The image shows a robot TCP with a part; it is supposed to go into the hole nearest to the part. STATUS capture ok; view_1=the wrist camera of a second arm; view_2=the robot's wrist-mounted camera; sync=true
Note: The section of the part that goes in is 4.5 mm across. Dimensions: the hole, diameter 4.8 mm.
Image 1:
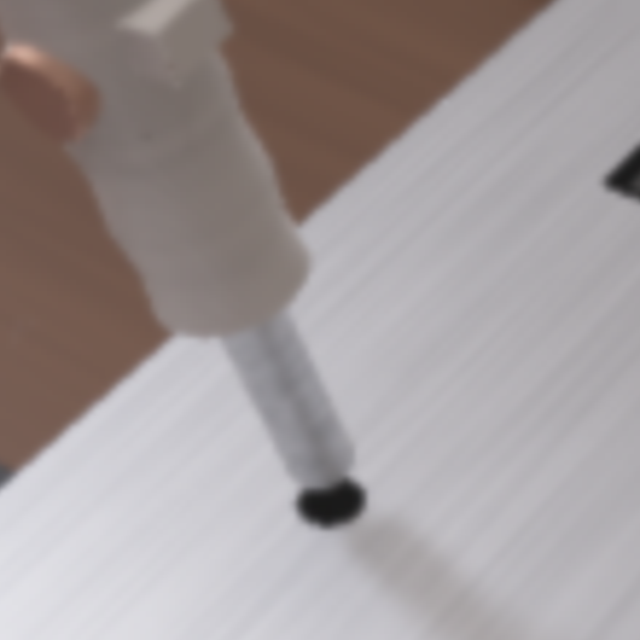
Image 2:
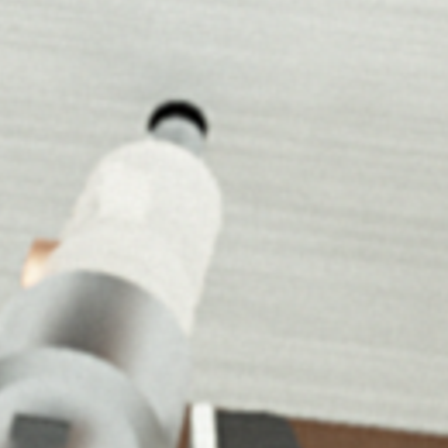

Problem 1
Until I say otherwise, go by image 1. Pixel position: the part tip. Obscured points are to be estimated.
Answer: (323, 465)
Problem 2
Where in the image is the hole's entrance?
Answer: (331, 501)
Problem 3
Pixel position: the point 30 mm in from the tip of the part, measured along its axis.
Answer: (118, 51)
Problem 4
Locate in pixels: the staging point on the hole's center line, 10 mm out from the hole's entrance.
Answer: (304, 385)
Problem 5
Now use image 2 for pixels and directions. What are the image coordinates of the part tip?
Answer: (176, 147)
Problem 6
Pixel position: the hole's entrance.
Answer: (177, 127)
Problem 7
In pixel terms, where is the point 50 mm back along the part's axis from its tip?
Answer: (66, 424)
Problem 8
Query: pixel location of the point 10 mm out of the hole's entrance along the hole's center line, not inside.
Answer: (173, 185)
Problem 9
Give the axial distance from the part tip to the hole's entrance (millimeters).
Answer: 3.3 mm
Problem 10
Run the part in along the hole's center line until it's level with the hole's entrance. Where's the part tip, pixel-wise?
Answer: (177, 128)
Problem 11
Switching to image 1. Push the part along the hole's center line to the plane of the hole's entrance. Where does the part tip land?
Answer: (332, 502)
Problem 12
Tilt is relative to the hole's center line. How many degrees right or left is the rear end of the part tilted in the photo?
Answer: 10.2° left.
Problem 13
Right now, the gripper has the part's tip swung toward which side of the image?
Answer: Right
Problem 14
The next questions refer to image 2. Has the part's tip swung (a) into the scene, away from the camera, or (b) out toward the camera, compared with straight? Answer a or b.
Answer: a
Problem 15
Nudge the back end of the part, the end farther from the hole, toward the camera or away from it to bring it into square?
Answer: Away from it
